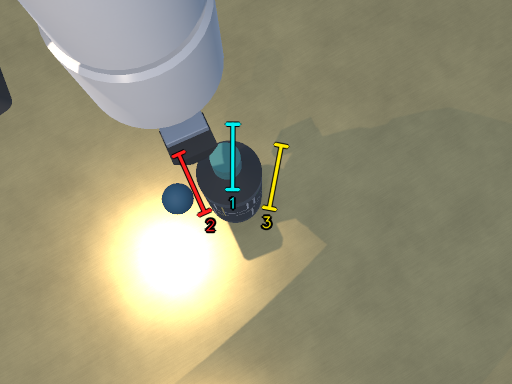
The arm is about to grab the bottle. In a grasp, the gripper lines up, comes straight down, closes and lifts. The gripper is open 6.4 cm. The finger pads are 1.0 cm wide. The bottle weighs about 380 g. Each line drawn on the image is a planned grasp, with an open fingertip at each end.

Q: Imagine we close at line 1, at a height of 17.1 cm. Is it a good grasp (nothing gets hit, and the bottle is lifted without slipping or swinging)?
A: Yes

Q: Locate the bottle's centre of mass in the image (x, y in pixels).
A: (232, 184)
